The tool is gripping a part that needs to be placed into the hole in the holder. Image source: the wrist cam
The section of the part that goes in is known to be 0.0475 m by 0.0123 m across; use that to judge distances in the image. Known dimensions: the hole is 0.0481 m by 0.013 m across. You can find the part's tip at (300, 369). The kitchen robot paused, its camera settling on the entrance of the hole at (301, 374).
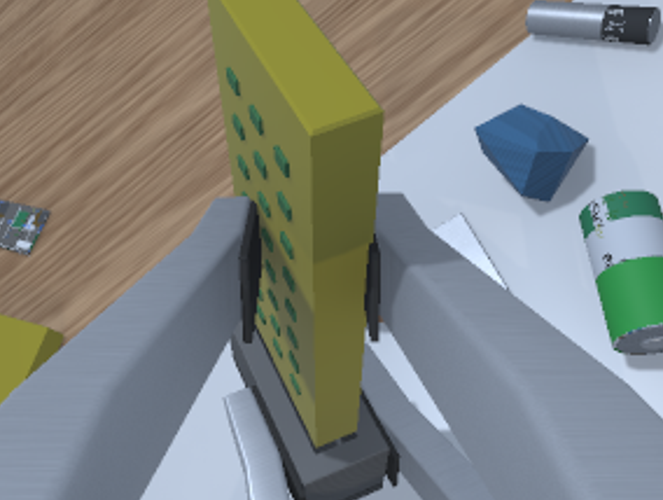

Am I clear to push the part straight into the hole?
Yes. It's lined up and straight, so push it straight in.
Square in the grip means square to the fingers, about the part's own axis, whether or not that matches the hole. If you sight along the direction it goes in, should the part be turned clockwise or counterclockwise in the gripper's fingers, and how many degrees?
Clockwise, 24 degrees
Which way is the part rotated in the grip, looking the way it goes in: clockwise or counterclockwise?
counterclockwise
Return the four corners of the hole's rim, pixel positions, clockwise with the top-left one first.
(250, 319), (288, 304), (358, 437), (315, 455)
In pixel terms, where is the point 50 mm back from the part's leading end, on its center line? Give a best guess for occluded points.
(296, 269)
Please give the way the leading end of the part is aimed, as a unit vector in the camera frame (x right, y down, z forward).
[0.08, 0.61, 0.79]
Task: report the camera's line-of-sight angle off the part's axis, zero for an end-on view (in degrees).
28 degrees
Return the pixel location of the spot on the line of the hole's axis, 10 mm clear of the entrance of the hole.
(300, 358)
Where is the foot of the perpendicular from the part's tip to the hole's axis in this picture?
(300, 369)
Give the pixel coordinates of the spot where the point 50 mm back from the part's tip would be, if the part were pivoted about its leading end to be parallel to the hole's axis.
(296, 269)
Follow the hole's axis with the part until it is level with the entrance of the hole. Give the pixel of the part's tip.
(301, 374)
